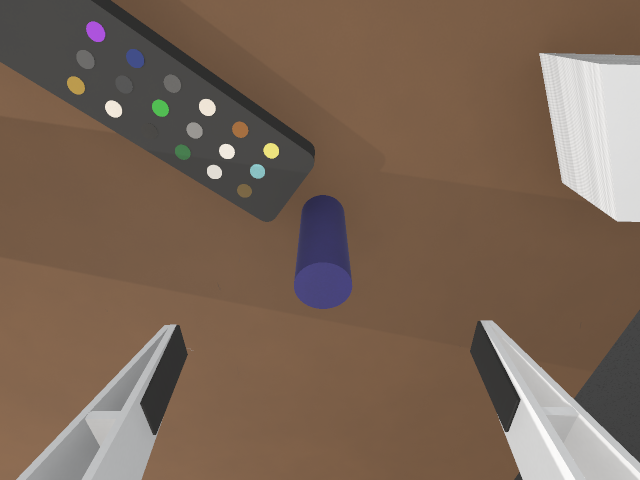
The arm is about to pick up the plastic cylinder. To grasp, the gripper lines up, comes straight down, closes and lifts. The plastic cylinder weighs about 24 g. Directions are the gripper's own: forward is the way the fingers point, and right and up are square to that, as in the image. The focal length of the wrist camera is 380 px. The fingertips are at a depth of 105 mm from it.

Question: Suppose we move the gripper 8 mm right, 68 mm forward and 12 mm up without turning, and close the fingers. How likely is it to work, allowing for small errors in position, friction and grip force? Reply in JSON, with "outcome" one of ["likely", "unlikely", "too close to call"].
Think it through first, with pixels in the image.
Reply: Open fingertips: [249, 197] and [442, 194]
Their height above the table: 40 mm
Way in: clear.
Between the pads: nothing. They close 11 mm to the side of it.
Answer: {"outcome": "unlikely"}

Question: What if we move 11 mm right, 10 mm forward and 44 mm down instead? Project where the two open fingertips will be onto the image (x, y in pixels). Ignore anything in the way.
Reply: [248, 406] and [472, 404]

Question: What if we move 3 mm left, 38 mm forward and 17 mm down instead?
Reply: [215, 298] and [422, 295]

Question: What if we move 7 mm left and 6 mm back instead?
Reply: [151, 355] and [454, 352]

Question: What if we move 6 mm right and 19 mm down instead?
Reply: [216, 384] and [482, 381]
